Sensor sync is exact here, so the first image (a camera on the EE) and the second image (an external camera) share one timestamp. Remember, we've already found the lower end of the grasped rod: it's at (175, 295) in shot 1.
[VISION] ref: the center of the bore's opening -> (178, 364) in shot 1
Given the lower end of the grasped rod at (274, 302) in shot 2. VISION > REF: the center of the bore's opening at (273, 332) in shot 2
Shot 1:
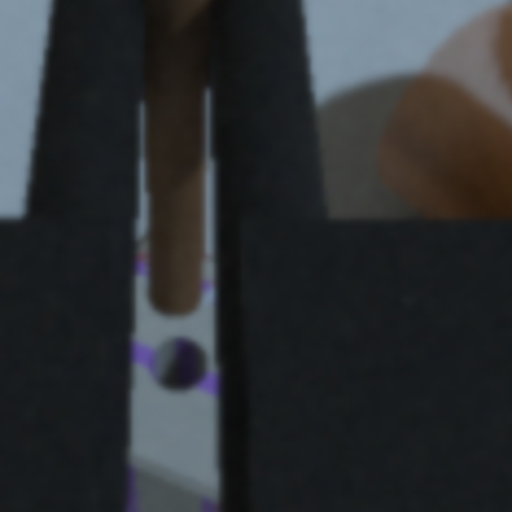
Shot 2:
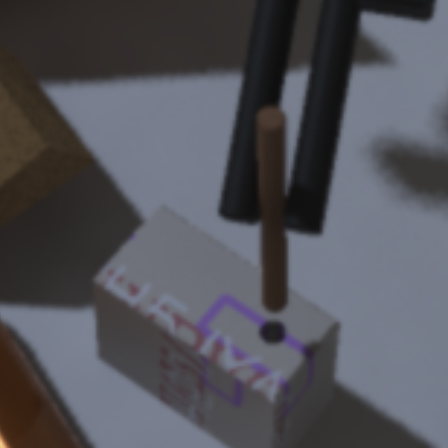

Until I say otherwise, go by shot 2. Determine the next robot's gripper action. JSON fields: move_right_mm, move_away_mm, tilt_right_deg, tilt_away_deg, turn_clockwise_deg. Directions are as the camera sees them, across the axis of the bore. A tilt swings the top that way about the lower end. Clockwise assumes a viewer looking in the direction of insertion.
{"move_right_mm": 0.0, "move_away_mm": 0.0, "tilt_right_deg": 2, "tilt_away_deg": 1, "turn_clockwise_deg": 0}
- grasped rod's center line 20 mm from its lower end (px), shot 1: (176, 137)
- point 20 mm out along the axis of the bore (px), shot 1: (171, 227)
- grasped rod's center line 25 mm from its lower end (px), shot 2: (273, 227)
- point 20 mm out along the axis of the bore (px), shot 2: (276, 273)
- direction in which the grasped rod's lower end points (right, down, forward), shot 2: [-0.03, 0.56, 0.83]
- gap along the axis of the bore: 11 mm
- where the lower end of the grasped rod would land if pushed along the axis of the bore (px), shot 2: (273, 332)
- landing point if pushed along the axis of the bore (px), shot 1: (178, 364)
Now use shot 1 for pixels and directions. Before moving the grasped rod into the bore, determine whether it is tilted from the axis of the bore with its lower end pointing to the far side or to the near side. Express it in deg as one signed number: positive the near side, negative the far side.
1
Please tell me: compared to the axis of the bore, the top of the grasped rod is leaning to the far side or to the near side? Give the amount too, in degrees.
1 deg to the far side
